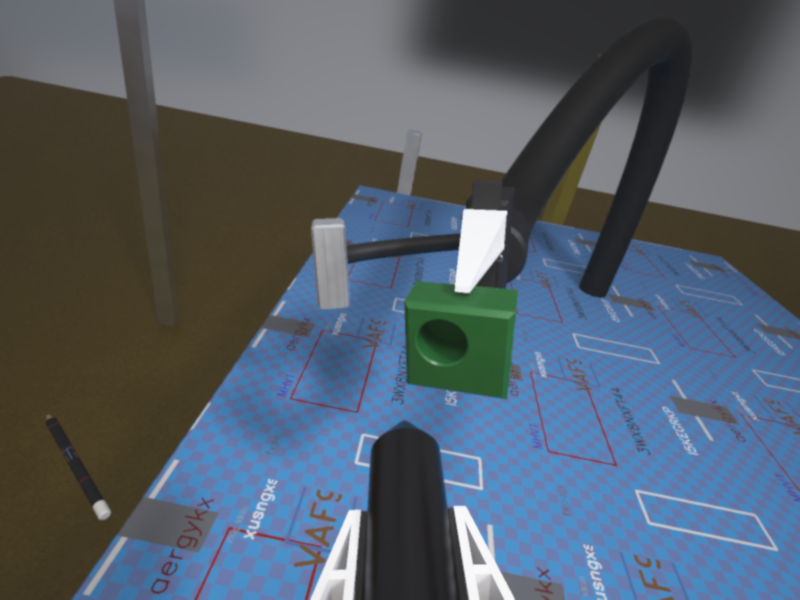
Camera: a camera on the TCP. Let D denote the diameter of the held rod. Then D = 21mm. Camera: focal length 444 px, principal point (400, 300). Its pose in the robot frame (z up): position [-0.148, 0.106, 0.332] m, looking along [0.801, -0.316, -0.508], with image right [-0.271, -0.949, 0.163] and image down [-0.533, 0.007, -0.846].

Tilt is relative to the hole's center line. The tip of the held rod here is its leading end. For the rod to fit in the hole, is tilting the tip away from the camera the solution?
No

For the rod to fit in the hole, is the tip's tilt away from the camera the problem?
Yes

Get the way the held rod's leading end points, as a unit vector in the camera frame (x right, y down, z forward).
[-0.02, -0.44, 0.90]

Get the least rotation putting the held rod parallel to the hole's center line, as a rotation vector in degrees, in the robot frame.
[-2, -3, -17]

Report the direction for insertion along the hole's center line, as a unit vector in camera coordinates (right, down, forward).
[0.29, -0.44, 0.85]

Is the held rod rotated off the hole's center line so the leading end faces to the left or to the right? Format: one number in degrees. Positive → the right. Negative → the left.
-17

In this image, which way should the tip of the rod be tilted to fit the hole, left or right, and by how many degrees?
Right, 17 degrees

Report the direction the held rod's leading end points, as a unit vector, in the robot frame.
[0.96, -0.27, -0.09]

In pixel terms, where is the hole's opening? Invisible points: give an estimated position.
(441, 343)

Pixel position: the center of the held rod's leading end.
(404, 425)

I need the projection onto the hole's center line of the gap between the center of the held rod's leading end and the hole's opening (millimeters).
60.3 mm

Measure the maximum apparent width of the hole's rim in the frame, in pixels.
52 px

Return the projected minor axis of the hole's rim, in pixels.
42 px

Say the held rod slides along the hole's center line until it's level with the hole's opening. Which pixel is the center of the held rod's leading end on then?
(442, 333)

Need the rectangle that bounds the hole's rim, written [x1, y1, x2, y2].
[416, 320, 466, 364]

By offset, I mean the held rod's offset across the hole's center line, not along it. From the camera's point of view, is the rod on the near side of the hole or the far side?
The near side.
